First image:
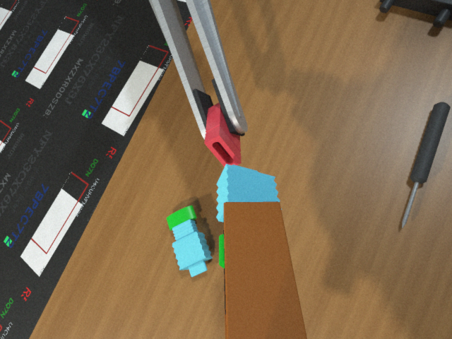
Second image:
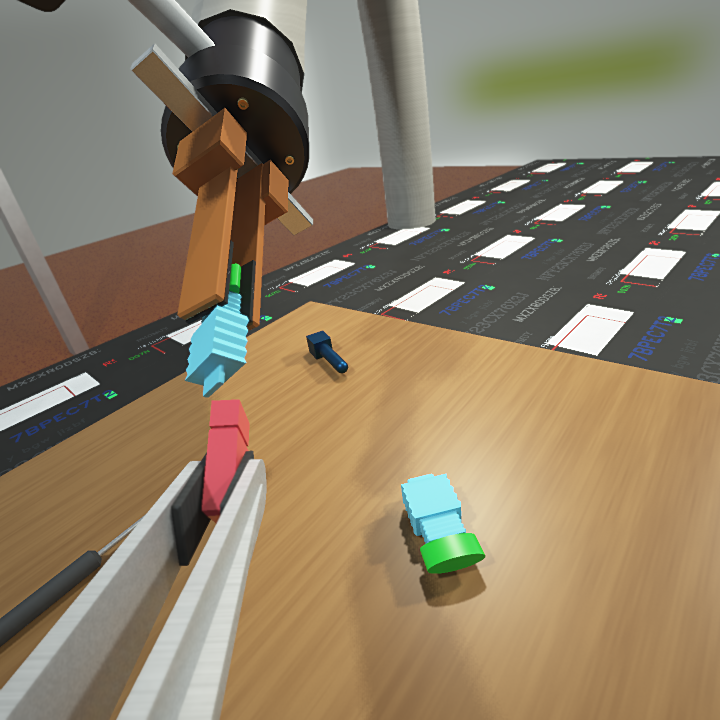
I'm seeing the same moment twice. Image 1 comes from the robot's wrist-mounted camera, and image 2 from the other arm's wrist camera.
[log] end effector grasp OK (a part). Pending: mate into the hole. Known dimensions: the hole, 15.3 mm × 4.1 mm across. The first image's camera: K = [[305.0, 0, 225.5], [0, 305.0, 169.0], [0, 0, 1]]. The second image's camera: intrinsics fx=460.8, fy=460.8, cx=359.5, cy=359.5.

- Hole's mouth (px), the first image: (223, 153)
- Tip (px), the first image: (244, 169)
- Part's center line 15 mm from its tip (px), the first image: (246, 193)
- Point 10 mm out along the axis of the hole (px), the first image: (223, 166)
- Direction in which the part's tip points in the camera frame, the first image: [-0.02, -0.67, 0.74]
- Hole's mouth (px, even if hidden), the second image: (231, 412)
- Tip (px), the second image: (213, 390)
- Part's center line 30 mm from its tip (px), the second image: (219, 320)
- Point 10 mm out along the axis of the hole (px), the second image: (233, 384)
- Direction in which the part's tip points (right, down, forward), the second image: [0.08, 0.85, -0.52]
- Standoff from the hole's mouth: 11.2 mm
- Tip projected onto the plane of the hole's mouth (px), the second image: (210, 420)
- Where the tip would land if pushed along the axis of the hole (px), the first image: (243, 154)
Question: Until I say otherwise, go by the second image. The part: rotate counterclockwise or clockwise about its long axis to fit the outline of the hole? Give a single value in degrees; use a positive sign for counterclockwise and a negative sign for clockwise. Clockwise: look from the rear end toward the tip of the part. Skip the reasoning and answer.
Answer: -37
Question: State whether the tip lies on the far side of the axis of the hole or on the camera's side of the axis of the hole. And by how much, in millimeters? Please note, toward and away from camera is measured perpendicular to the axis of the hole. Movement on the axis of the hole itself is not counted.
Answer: Far side, 7.3 mm
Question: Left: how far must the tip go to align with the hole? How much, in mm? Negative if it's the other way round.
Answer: -6.5
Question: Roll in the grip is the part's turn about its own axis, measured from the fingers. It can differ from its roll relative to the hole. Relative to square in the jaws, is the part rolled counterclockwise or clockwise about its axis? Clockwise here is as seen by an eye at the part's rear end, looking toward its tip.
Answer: Clockwise
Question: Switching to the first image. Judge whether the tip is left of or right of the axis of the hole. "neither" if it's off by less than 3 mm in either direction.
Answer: Right
